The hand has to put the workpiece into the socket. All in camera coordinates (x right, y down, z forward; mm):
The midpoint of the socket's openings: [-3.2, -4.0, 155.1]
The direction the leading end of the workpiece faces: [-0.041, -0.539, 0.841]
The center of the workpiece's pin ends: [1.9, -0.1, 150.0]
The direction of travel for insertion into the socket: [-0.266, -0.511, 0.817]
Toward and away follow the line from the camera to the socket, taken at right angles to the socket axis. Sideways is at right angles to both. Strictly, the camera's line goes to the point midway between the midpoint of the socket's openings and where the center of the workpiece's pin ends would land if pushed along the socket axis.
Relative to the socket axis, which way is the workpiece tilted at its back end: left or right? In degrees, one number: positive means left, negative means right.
12

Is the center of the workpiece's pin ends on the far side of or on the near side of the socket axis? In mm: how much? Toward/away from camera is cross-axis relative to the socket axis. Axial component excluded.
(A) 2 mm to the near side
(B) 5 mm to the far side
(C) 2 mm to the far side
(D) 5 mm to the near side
C

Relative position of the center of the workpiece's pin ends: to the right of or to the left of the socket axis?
right
